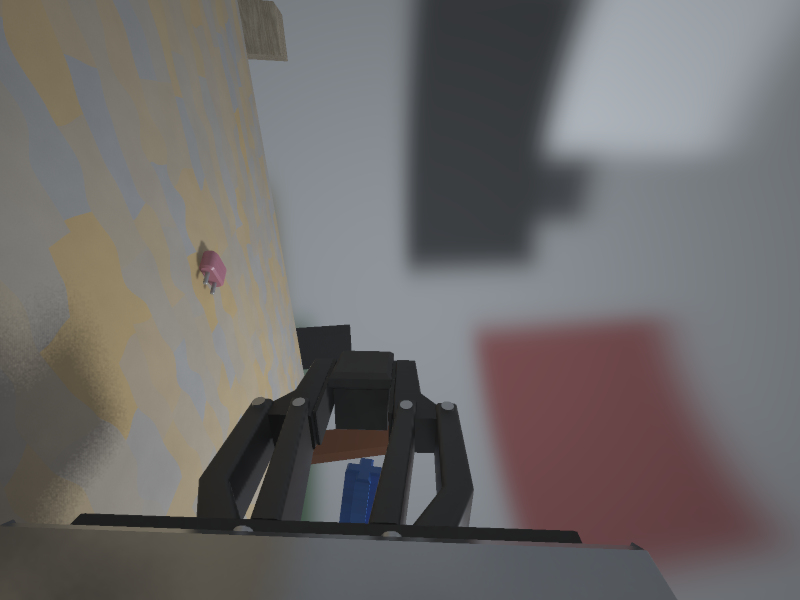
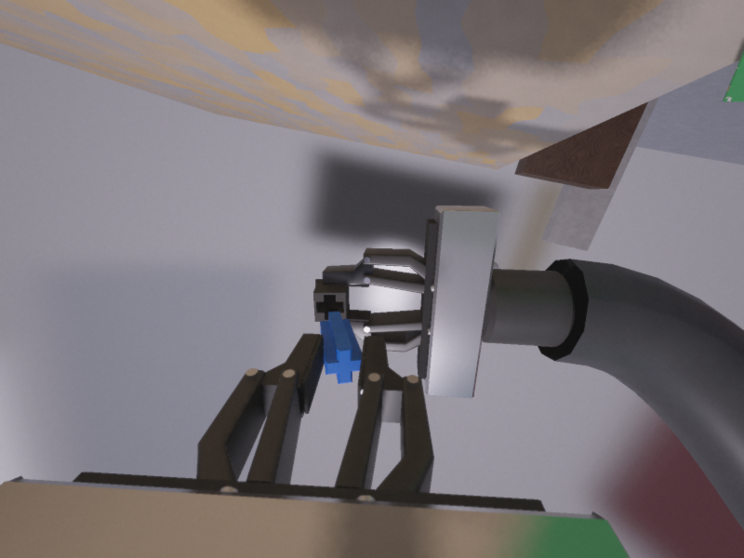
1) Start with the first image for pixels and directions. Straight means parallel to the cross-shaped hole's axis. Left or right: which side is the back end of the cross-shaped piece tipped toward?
Left
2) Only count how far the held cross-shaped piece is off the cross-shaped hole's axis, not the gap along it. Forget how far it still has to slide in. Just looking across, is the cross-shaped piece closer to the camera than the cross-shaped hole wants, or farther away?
closer
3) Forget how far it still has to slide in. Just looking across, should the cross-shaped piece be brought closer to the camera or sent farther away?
farther away
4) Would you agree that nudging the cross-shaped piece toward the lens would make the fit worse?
Yes
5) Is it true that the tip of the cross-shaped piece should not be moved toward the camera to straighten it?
No
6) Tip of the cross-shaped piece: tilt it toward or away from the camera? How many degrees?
Toward, 9°
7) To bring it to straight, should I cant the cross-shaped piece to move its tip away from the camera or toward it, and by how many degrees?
Tip toward the camera, 9°
